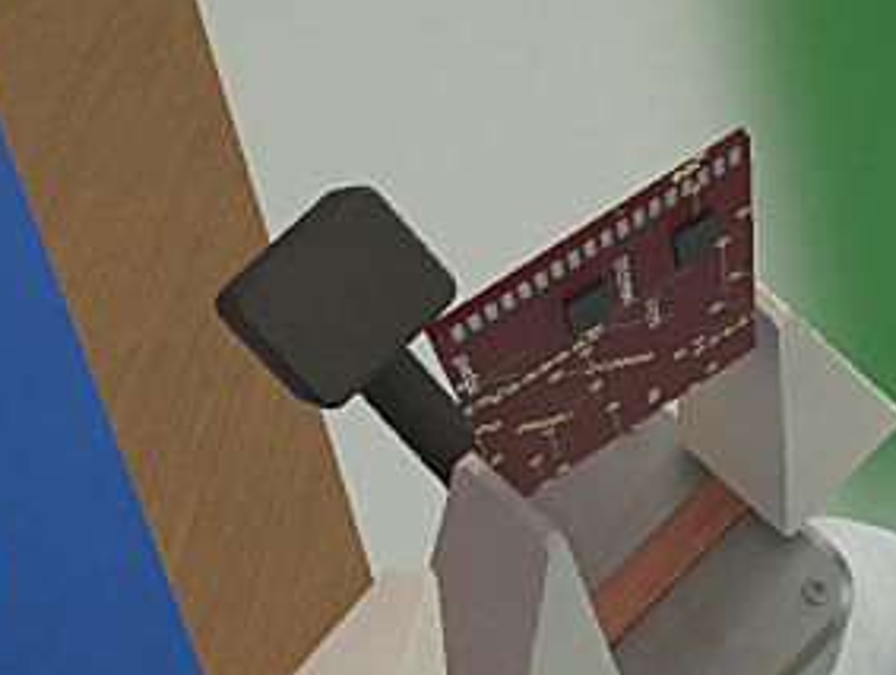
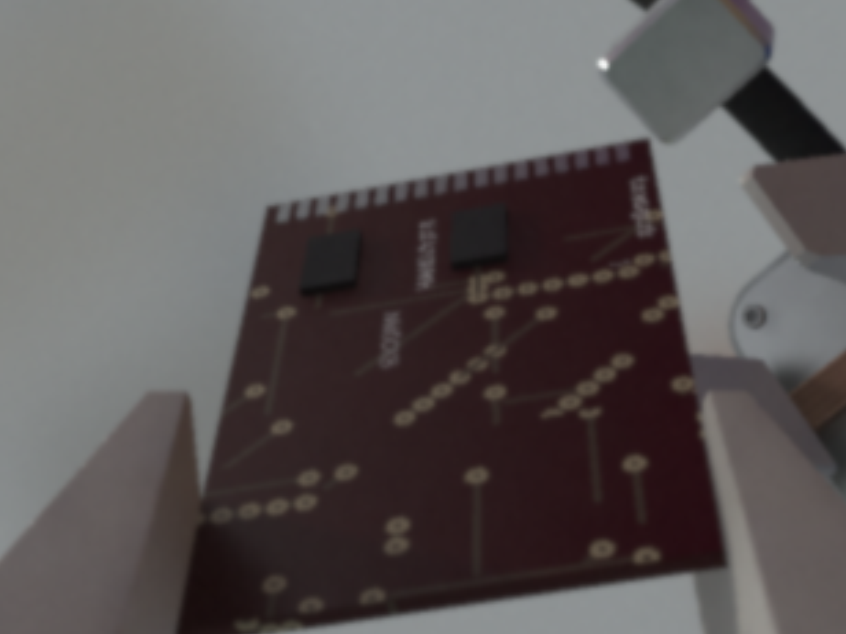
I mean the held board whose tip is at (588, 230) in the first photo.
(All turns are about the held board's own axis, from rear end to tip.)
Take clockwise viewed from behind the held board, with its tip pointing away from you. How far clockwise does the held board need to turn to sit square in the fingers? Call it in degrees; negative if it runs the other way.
12
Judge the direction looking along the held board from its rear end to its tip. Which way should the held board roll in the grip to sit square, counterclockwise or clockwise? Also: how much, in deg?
Clockwise, 12°
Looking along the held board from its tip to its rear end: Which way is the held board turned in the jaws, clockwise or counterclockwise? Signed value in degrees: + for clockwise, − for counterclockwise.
12
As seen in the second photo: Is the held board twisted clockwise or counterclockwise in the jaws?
Counterclockwise
